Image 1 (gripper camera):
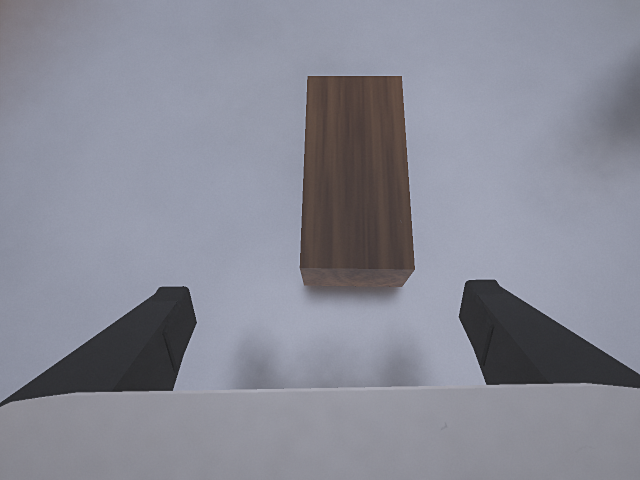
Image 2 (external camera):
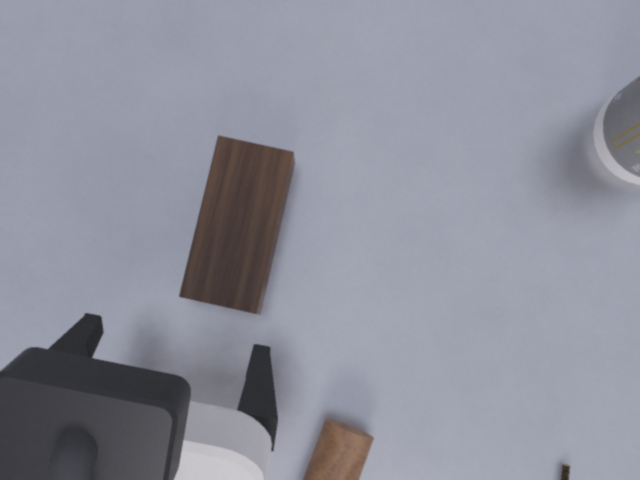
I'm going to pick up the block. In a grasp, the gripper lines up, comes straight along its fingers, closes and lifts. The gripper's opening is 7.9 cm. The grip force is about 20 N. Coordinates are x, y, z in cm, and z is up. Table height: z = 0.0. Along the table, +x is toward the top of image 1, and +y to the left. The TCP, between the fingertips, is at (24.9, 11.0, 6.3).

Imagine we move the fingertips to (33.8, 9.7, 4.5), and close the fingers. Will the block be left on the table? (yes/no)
yes

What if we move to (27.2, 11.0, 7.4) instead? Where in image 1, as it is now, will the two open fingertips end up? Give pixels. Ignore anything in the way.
(189, 220) and (464, 213)

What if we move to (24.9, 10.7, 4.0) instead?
(224, 318) and (450, 313)

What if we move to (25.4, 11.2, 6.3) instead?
(190, 288) and (454, 282)

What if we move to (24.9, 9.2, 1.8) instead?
(274, 326) and (471, 322)
